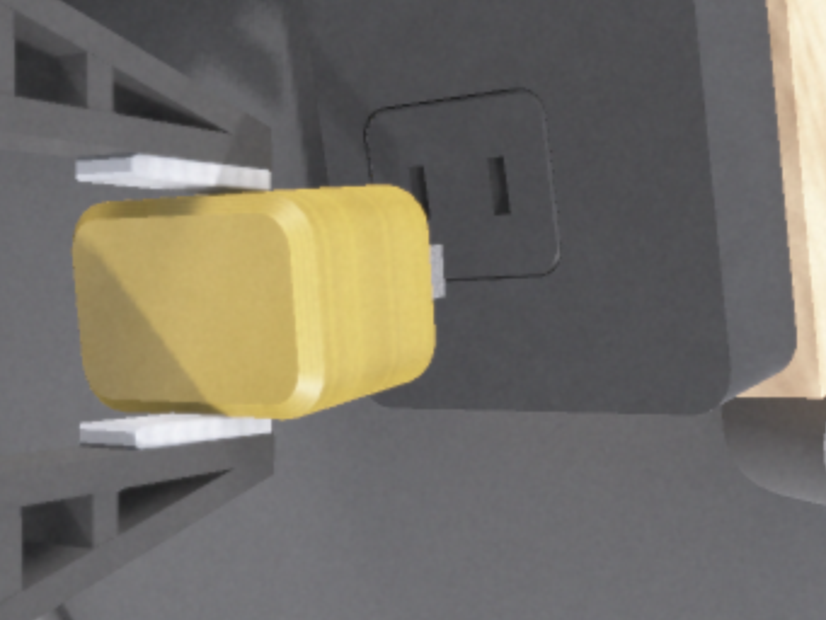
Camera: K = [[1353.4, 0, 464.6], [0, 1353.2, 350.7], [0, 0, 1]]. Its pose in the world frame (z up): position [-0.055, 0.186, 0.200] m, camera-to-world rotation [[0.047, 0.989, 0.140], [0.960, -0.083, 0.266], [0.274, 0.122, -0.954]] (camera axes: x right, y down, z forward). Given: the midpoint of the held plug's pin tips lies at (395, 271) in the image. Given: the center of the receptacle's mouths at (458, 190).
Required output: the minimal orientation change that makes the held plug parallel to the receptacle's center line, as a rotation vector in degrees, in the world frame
[8, 3, 3]
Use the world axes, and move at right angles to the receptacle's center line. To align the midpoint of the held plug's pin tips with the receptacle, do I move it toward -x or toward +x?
-x
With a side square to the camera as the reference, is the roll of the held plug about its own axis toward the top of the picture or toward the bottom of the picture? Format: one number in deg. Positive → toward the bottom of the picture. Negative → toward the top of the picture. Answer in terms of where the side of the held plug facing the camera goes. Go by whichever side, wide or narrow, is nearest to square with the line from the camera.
7.9
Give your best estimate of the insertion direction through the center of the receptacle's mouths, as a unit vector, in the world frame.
[-0.07, 0.79, -0.61]
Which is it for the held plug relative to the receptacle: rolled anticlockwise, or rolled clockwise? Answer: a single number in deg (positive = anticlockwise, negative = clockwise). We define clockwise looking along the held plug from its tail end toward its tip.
-2.6
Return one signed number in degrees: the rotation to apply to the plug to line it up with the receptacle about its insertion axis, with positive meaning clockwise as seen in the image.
-2.6
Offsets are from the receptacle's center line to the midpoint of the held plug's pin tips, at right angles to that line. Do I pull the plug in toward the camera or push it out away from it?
Pull it in toward the camera, 5 mm.
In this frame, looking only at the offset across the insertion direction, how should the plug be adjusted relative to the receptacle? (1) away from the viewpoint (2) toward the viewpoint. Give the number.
2
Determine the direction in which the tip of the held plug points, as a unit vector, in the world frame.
[0.00, 0.70, -0.72]
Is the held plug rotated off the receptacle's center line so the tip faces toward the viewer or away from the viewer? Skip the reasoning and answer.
away
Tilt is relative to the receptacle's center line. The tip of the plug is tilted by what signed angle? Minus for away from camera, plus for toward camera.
-8.3°
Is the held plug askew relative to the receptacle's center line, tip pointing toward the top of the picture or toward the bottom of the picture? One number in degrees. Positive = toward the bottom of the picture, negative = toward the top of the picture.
2.5
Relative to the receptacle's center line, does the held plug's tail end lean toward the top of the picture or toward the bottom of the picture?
up
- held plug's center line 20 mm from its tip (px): (303, 287)
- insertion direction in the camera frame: [0.58, -0.21, 0.79]
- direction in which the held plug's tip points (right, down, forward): [0.47, -0.15, 0.87]
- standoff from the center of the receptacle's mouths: 10 mm
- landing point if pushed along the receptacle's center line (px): (441, 259)
